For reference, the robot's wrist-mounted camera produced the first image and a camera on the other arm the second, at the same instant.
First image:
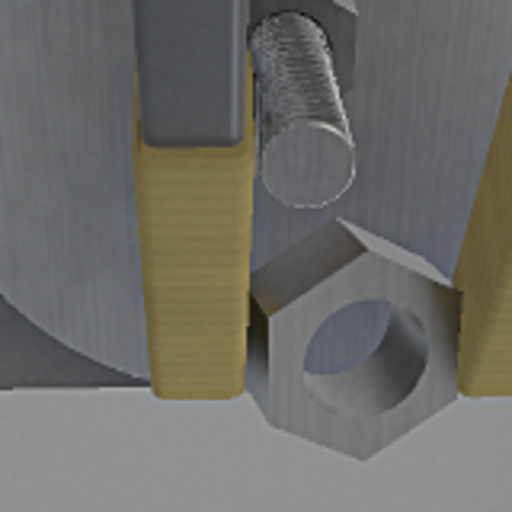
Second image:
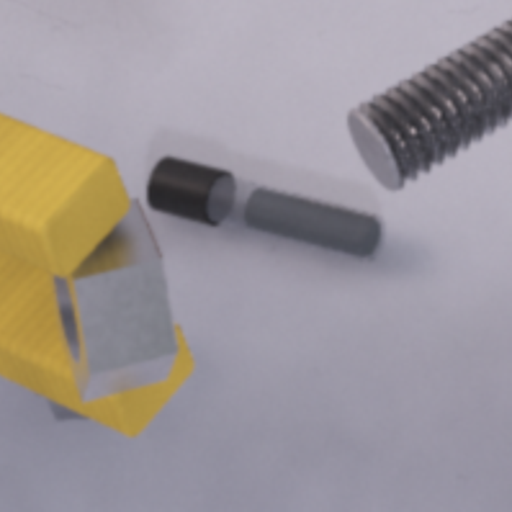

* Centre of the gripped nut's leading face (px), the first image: x=332, y=319
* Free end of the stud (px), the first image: x=308, y=167
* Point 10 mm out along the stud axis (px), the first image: x=315, y=208
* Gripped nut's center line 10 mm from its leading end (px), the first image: x=365, y=359
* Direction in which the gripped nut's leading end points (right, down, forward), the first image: [-0.24, -0.42, 0.87]
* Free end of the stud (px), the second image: x=370, y=152
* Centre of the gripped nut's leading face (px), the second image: x=153, y=288
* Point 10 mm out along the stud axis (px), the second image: x=300, y=192
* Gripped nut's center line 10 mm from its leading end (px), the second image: x=68, y=310
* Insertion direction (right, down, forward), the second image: [0.80, -0.44, 0.42]
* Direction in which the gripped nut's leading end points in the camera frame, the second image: [0.90, -0.17, 0.41]
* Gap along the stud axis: 30.7 mm
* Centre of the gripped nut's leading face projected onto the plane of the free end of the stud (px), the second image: x=376, y=158
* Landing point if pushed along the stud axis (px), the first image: x=306, y=176
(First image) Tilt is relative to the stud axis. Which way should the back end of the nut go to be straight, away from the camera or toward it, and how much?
Away from the camera, 8 degrees.
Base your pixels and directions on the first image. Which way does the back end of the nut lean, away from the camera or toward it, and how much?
Toward the camera, 8 degrees.
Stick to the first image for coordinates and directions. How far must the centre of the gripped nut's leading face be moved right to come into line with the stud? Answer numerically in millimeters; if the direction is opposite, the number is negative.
0.4
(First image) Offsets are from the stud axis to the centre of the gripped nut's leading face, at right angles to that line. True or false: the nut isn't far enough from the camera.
False
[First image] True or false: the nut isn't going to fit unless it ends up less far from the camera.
True
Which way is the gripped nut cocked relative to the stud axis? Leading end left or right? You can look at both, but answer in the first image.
Left
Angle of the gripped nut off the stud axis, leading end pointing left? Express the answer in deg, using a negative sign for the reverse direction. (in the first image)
14
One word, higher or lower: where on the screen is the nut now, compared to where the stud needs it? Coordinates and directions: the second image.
lower
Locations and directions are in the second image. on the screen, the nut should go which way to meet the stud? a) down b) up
b
